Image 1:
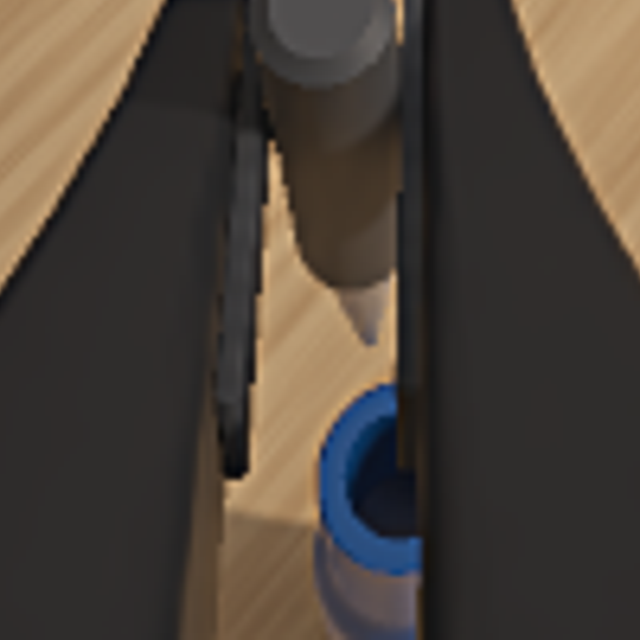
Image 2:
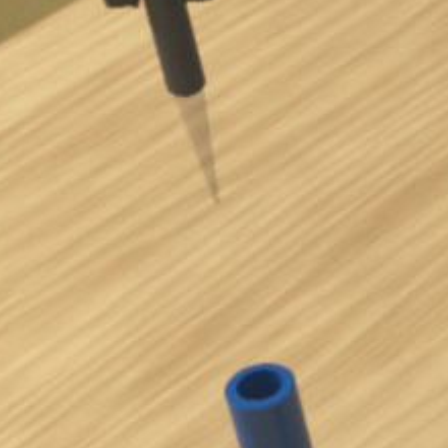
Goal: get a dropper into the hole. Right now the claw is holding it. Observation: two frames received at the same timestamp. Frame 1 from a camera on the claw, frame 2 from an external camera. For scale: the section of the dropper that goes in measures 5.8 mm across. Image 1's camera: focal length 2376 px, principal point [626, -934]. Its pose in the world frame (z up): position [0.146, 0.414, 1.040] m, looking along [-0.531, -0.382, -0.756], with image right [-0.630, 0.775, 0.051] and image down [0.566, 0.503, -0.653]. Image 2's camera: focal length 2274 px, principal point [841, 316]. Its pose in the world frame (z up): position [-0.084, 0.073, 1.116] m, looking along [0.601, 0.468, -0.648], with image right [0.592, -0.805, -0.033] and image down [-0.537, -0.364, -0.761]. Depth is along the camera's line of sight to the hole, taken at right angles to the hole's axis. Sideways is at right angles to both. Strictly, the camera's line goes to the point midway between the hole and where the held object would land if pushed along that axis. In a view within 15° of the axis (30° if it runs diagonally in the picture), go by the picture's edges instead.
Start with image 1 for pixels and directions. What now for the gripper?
It's lined up and straight, so guide it straight in.
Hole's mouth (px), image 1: [400, 474]
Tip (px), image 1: [369, 338]
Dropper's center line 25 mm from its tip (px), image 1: [355, 239]
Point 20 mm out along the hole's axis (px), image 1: [395, 422]
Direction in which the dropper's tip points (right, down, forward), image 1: [-0.05, 0.65, 0.76]
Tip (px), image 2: [216, 202]
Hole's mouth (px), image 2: [259, 385]
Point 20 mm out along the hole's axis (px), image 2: [239, 311]
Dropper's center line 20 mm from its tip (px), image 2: [194, 117]
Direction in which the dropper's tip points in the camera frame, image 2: [0.03, 0.76, 0.65]
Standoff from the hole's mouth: 47.3 mm
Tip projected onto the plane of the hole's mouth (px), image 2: [265, 384]
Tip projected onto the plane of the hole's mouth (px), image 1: [386, 476]
